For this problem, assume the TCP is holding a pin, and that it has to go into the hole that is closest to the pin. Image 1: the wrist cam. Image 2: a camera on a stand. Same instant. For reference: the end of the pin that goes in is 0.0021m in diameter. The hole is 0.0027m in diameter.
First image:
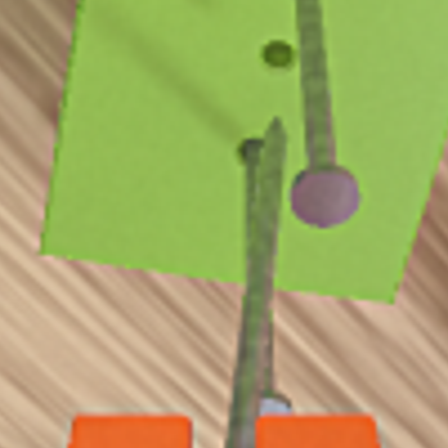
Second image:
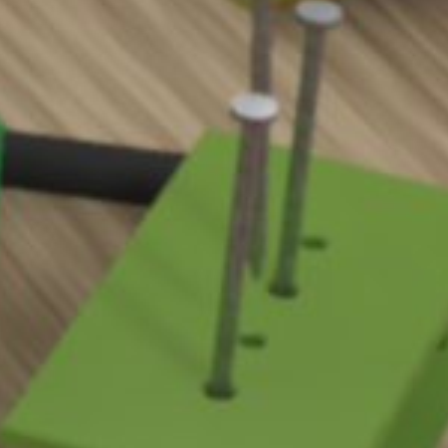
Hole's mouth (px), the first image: (278, 57)
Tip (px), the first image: (277, 117)
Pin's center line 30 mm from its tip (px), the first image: (250, 362)
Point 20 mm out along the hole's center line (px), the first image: (285, 201)
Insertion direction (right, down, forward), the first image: [0.00, -0.46, 0.89]
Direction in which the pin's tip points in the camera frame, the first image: [0.09, -0.43, 0.90]
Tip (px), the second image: (255, 282)
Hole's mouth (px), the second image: (251, 338)
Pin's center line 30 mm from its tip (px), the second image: (262, 14)
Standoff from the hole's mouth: 7.4 mm
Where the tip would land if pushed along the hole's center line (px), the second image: (247, 343)
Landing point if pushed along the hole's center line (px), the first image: (274, 67)

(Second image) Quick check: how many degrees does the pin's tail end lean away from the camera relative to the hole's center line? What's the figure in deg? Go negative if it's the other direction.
+2

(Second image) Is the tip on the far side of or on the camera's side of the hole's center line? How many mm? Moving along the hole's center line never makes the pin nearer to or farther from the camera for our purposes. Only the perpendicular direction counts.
Camera's side, 1.0 mm

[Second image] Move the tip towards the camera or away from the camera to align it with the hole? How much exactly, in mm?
Away, 1.0 mm

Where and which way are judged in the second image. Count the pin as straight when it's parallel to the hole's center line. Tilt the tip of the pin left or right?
Left

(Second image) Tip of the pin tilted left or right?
Right
